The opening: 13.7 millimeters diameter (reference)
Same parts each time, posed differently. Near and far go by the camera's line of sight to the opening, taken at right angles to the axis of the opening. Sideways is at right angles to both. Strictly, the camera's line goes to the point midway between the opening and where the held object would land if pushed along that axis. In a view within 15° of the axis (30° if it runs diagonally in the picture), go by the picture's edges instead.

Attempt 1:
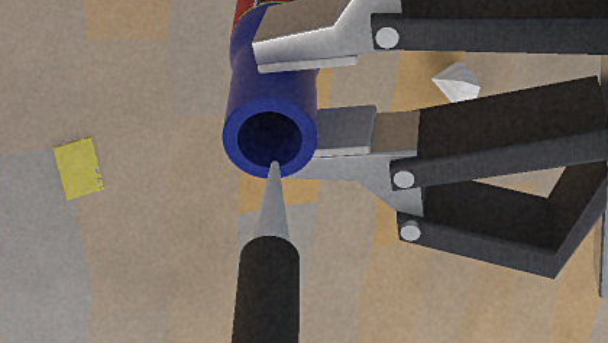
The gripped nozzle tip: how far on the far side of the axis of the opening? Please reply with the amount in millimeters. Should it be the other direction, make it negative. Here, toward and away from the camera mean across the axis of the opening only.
0.9

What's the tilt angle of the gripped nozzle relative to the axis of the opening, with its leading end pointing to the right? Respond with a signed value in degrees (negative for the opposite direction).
0
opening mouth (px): (269, 140)
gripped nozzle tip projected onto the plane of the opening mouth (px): (276, 144)

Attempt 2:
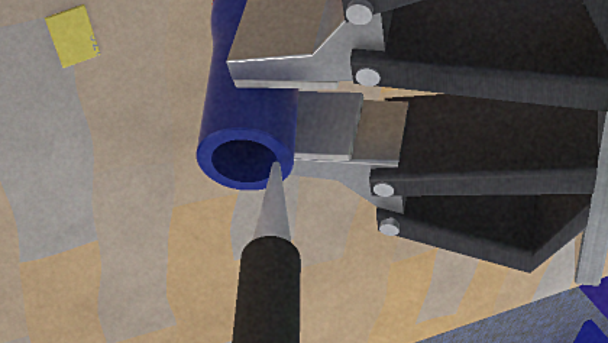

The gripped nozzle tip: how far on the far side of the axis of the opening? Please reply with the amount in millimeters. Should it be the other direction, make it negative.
-0.8

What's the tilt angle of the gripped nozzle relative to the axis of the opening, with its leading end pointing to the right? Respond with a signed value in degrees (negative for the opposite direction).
0
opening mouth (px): (244, 161)
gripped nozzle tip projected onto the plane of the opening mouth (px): (276, 162)

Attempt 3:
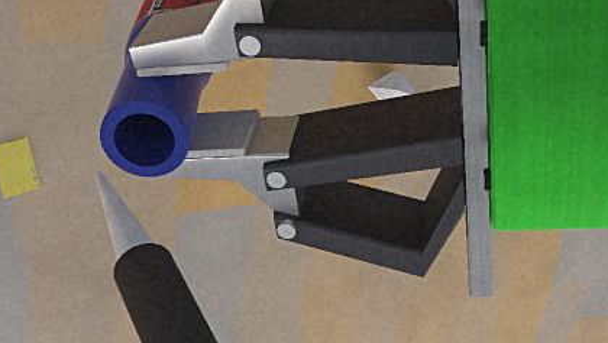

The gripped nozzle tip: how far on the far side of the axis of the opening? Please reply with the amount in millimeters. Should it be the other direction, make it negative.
-3.3

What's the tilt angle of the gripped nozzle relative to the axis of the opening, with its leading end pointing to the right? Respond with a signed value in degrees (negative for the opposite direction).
-24
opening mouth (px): (144, 140)
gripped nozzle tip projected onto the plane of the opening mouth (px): (120, 118)

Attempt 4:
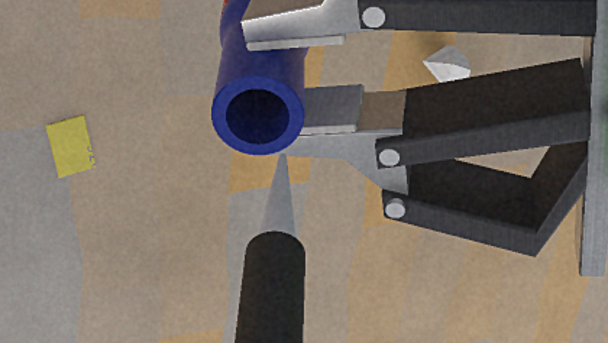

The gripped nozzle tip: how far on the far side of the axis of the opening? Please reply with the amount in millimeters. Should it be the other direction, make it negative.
0.7

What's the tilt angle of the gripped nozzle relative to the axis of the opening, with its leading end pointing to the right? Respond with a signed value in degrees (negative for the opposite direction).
1
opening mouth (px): (257, 117)
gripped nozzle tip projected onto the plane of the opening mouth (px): (284, 122)

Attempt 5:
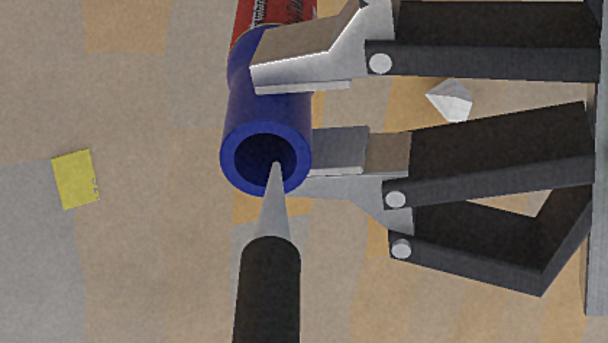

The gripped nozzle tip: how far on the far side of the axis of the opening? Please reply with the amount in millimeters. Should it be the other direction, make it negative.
-5.1

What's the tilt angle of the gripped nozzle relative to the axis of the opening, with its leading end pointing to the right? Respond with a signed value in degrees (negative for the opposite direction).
0
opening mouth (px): (265, 160)
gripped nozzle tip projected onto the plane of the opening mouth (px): (277, 140)

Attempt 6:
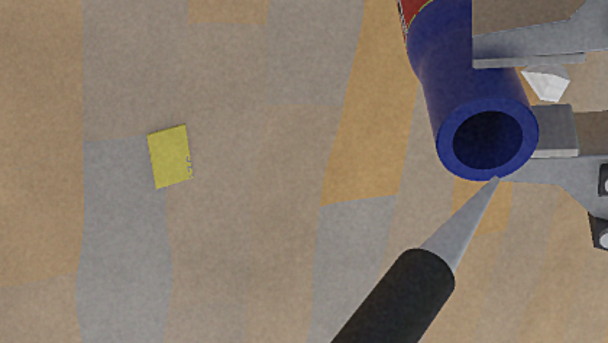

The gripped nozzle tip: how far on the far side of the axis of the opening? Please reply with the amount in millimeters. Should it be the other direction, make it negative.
1.7

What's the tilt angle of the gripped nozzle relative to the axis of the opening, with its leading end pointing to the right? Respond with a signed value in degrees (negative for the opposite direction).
29
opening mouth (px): (487, 140)
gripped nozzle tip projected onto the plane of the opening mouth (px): (486, 148)

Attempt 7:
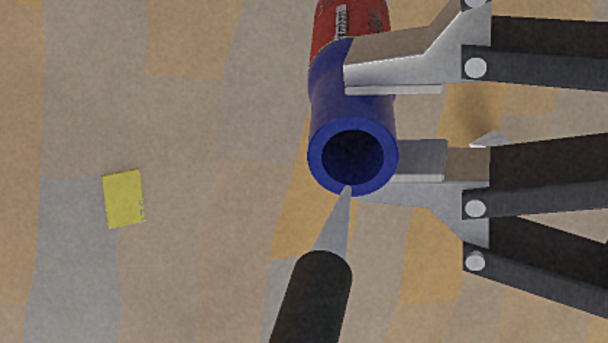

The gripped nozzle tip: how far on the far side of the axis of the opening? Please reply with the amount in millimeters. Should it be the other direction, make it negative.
-0.1

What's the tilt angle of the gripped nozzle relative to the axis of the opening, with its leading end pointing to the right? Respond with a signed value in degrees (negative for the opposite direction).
8
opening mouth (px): (352, 157)
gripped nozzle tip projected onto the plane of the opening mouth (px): (347, 157)

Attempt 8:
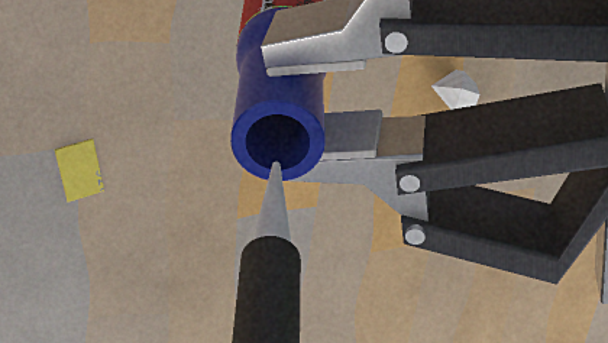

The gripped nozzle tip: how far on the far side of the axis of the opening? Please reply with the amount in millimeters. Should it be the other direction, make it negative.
0.0

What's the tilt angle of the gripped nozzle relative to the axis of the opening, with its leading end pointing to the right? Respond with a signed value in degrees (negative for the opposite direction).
0
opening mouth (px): (277, 142)
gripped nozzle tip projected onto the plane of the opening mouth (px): (277, 142)
